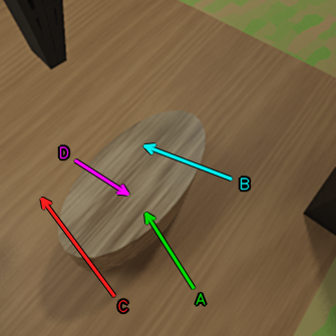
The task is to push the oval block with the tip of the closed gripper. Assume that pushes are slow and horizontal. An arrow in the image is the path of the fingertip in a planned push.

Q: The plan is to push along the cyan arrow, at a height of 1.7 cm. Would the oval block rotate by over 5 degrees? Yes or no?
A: Yes
